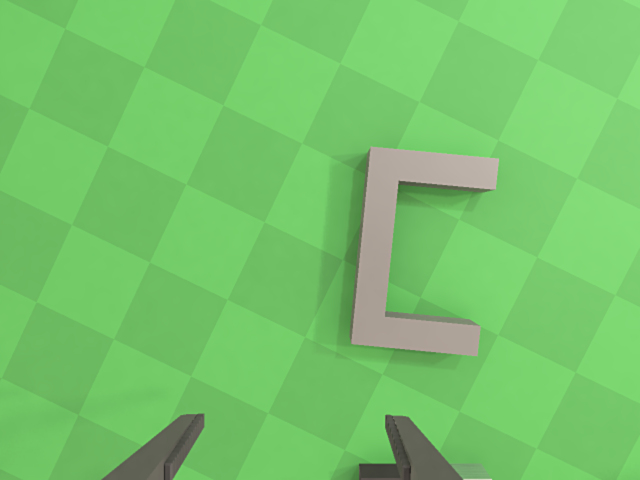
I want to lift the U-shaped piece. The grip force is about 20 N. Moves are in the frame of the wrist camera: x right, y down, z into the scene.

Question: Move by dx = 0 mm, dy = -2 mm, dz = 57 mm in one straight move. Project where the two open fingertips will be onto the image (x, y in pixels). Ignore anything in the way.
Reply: (241, 361) and (365, 362)

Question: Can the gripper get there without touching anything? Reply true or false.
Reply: true

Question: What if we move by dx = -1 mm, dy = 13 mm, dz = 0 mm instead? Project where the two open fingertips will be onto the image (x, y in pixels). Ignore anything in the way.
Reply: (201, 454) and (381, 455)
